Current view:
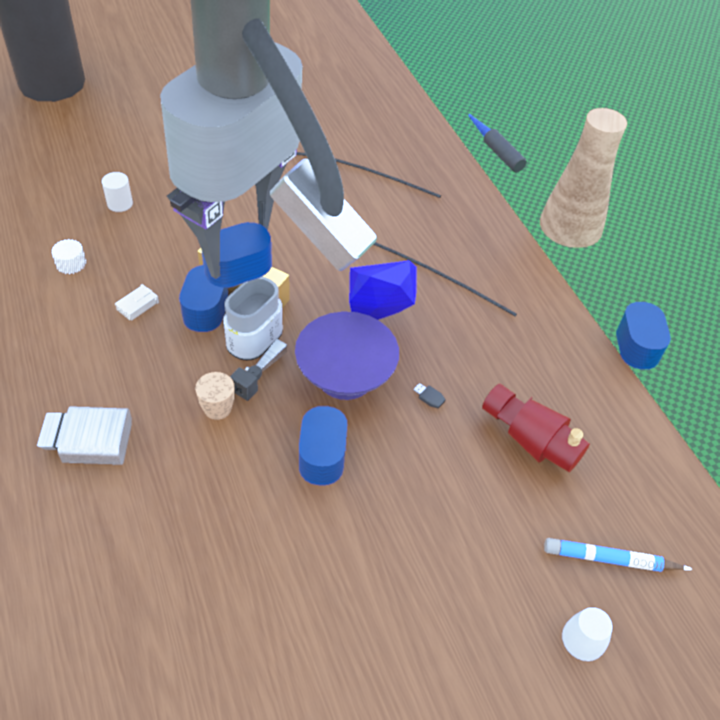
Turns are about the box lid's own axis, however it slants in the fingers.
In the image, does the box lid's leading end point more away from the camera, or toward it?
Away

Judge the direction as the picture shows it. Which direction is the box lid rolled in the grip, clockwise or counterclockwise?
Clockwise

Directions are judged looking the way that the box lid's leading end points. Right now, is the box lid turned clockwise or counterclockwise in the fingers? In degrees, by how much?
Clockwise, 28°
